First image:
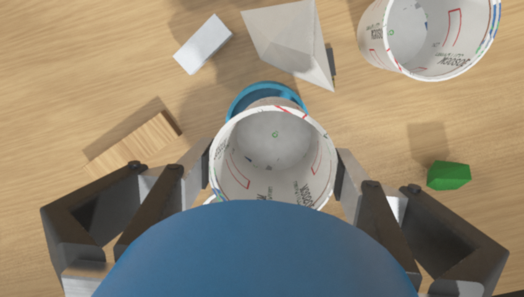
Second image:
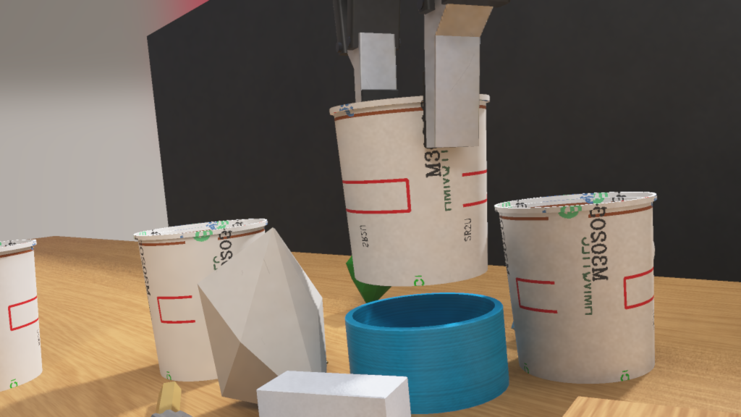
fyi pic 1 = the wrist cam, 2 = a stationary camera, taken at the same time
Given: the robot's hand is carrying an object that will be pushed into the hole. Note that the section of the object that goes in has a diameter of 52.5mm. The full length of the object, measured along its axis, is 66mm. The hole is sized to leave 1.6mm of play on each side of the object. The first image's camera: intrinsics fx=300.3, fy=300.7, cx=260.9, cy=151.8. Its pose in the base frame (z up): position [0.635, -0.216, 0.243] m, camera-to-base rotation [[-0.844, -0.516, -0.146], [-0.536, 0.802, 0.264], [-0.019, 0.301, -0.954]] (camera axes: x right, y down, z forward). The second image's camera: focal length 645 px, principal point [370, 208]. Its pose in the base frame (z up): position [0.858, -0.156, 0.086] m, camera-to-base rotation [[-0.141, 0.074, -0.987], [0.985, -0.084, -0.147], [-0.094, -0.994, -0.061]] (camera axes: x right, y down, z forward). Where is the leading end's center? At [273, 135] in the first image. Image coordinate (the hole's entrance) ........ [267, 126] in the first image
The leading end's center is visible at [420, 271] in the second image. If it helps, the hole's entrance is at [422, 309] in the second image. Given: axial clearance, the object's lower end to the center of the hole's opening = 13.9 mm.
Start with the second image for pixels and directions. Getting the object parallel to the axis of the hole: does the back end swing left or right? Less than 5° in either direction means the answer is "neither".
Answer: neither
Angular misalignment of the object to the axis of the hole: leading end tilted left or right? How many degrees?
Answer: left, 1°
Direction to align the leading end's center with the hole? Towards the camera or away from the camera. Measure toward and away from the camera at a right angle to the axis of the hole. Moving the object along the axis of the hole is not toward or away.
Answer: towards
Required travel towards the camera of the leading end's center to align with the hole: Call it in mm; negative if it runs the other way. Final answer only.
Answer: 5
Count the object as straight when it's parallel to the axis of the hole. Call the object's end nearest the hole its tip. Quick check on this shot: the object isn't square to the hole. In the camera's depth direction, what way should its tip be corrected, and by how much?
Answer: Toward the camera, 2°
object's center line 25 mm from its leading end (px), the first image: [273, 145]
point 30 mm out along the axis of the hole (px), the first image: [267, 137]
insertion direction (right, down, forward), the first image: [0.02, -0.30, 0.95]
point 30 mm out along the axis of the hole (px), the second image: [416, 232]
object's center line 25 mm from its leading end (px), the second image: [416, 209]
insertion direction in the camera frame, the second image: [0.09, 0.99, 0.06]
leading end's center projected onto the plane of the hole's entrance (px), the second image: [423, 306]
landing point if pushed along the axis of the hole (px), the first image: [273, 130]
